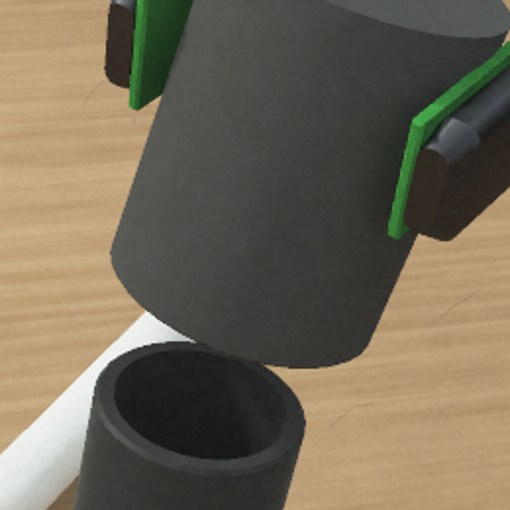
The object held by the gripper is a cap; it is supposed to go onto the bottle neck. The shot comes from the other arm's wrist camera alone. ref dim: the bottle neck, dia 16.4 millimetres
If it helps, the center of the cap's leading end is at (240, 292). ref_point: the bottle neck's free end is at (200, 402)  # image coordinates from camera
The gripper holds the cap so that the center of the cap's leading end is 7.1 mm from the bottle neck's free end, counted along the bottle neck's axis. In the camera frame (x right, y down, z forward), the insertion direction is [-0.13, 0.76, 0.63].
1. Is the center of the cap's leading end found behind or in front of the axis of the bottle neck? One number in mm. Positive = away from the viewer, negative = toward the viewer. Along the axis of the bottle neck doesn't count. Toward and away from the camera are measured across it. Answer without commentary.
5.3
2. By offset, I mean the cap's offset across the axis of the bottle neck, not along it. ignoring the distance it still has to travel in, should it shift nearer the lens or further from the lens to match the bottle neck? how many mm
nearer the lens, 5.3 mm
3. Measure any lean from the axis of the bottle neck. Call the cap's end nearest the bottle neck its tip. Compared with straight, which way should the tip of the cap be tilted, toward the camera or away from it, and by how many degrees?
Away from the camera, 7°
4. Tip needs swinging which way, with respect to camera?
Away from the camera.
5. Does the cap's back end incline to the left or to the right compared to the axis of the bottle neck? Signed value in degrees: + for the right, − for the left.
7
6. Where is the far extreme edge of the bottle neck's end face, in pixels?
(214, 343)
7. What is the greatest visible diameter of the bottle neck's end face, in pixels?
215
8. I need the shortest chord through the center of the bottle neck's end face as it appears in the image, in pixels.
128
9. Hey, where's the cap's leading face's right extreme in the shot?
(369, 337)
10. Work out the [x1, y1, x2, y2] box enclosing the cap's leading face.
[109, 221, 369, 370]
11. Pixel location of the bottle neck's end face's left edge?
(96, 379)
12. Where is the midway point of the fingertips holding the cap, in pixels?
(265, 115)
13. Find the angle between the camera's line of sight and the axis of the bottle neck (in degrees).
53
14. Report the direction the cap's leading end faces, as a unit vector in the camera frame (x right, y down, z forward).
[-0.28, 0.79, 0.55]
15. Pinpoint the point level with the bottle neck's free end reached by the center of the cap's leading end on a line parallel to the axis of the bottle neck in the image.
(223, 366)
